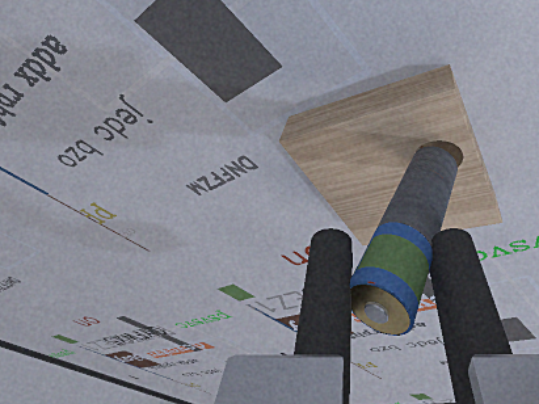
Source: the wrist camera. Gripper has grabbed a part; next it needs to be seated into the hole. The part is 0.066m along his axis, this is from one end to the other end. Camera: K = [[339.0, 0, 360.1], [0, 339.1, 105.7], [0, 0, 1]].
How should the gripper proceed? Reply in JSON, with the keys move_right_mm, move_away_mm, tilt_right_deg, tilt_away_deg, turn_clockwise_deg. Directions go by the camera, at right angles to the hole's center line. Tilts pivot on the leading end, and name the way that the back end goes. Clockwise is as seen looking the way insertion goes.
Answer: {"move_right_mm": 1.8, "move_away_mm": 3.0, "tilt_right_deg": 15, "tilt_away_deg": 15, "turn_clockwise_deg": 0}
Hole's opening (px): (438, 158)
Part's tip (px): (434, 165)
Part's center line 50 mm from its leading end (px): (396, 262)
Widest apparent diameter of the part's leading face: 47 px
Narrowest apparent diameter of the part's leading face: 36 px
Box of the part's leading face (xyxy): [412, 145, 457, 184]
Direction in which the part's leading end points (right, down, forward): [0.40, -0.40, 0.82]
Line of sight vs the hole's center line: 47 degrees
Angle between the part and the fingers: 24 degrees
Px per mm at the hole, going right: 2.4
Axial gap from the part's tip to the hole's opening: 6.5 mm
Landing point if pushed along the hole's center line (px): (433, 153)
